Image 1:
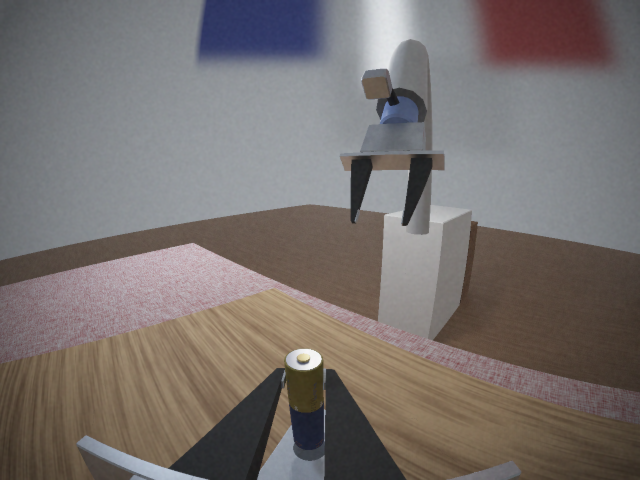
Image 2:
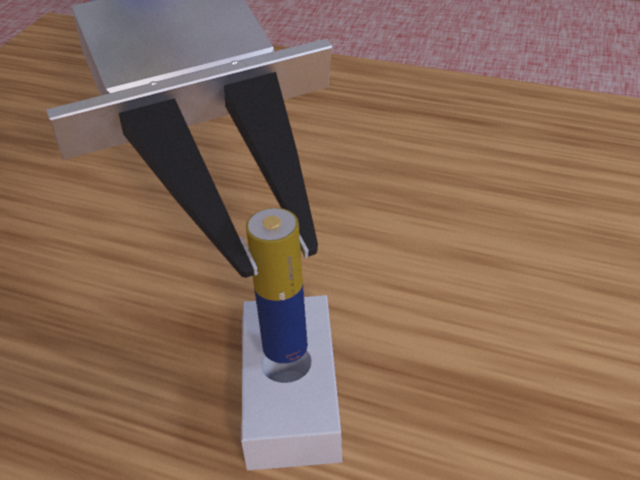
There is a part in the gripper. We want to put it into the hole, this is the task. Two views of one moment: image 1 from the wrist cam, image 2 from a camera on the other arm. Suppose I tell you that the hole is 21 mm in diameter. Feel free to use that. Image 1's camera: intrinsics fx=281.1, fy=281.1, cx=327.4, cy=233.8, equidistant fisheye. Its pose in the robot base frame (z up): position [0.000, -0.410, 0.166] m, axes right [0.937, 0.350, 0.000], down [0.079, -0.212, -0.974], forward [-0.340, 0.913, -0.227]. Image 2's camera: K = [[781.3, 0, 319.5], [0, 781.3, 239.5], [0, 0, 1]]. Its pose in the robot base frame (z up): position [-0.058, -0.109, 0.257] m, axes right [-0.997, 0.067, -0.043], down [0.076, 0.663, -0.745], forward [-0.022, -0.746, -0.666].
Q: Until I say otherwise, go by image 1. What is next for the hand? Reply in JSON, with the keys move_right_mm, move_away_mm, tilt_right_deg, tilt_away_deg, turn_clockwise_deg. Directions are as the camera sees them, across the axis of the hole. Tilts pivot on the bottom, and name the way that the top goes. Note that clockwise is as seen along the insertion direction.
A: {"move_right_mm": 0.2, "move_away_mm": -0.2, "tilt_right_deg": 0, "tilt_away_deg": 0, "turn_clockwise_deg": 0}
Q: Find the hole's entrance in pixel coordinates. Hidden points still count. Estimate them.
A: (309, 447)
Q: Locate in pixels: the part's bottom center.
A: (308, 438)
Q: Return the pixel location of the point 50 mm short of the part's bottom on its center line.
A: (304, 381)
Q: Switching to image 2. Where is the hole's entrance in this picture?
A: (286, 362)
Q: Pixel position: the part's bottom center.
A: (285, 346)
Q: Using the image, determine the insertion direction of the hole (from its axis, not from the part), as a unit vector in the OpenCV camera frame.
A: [0.04, 0.74, 0.67]
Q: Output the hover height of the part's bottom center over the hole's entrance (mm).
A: 10 mm
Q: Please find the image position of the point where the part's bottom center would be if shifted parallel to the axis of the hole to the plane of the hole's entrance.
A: (286, 362)
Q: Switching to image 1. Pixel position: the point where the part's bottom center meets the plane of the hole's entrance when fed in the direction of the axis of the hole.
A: (309, 447)
